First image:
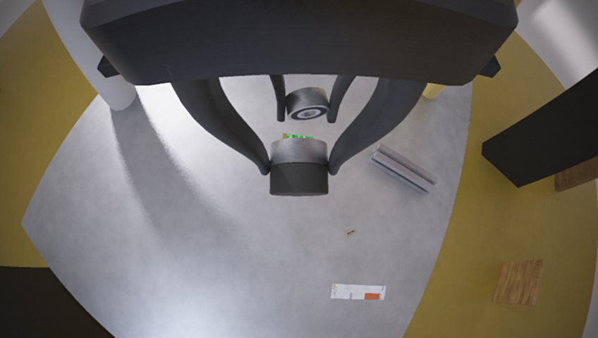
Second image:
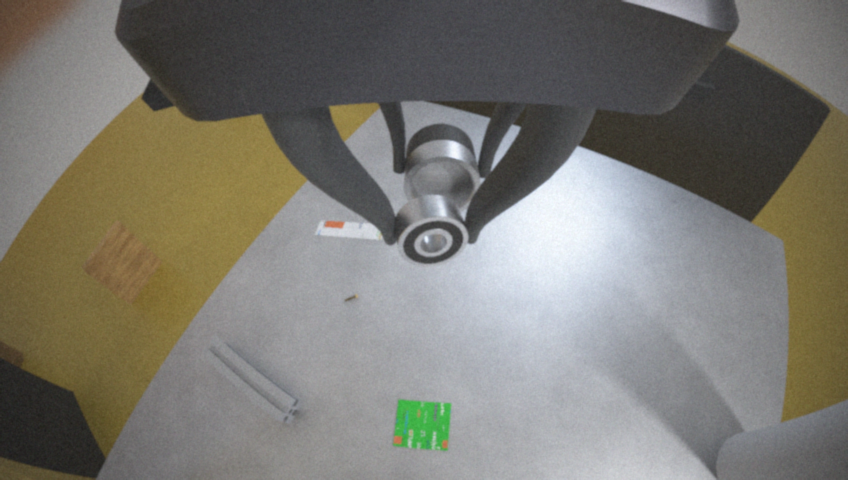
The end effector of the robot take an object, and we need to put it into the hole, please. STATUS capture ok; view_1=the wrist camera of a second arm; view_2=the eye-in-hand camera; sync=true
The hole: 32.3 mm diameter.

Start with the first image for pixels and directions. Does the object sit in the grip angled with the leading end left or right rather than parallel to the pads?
right
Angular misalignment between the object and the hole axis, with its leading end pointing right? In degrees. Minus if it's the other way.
9
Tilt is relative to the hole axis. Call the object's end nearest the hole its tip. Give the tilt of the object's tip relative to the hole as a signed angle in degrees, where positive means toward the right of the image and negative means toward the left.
+9°
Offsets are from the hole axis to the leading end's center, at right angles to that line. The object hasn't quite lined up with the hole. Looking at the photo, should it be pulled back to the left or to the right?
It should be pulled back to the left.
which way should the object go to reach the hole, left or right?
left
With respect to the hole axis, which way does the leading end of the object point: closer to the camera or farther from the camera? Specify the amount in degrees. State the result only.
farther, 3°
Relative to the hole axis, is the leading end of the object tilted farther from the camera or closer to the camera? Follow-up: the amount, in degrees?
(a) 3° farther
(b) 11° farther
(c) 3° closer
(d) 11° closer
a
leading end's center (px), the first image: (308,113)
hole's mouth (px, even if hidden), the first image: (298,145)
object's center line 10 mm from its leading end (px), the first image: (306,101)
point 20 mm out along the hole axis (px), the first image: (298,119)
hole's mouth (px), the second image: (442,188)
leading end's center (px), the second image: (428,221)
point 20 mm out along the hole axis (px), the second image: (443,215)
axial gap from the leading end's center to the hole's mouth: 24 mm
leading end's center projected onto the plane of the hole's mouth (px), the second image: (427,188)
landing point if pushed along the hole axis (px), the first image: (309,146)
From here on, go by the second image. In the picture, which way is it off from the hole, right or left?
left
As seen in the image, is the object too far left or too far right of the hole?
Too far left
